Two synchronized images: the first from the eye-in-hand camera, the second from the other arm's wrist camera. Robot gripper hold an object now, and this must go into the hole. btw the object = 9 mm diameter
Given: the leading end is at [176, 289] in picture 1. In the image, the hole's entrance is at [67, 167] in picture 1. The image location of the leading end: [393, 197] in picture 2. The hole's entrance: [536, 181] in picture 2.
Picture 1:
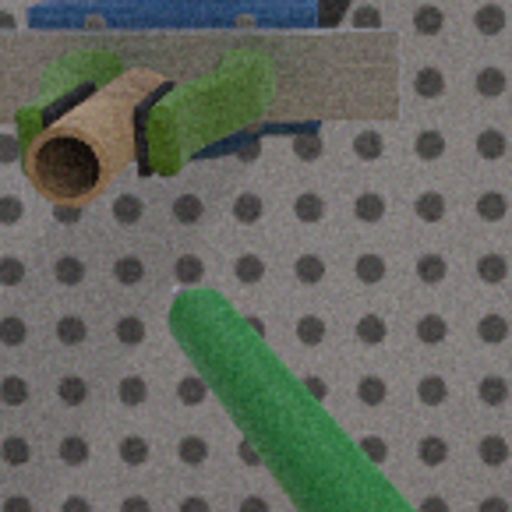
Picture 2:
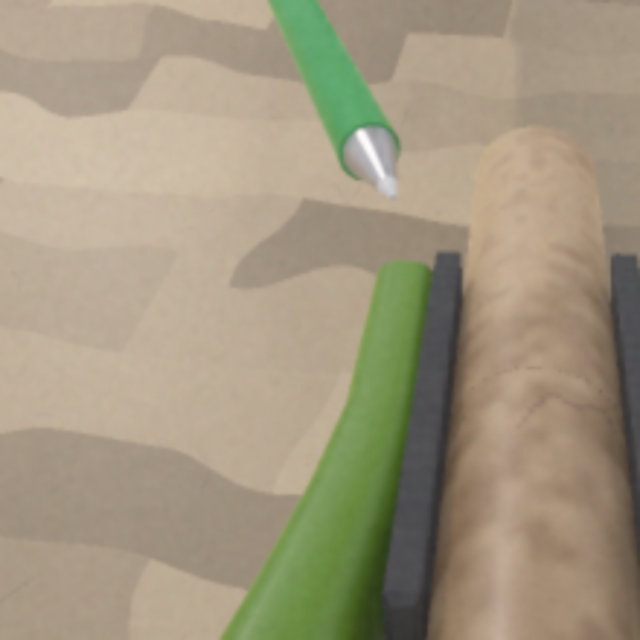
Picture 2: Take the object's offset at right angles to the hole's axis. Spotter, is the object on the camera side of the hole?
No
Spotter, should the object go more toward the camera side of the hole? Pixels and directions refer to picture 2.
Yes
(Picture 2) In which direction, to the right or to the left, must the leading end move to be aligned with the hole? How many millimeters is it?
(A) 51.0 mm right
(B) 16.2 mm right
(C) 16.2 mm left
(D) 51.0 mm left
B
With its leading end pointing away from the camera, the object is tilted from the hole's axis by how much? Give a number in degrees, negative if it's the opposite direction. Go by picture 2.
-5
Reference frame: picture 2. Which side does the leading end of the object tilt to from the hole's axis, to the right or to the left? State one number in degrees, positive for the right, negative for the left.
20
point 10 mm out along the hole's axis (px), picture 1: [52, 180]
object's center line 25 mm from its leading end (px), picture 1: [220, 344]
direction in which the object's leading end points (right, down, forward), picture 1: [-0.46, -0.33, 0.83]
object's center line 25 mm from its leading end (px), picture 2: [354, 121]
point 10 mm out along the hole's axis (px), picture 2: [535, 138]
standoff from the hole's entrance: 20.7 mm
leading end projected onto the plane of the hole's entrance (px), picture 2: [369, 293]
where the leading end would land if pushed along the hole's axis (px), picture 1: [195, 252]
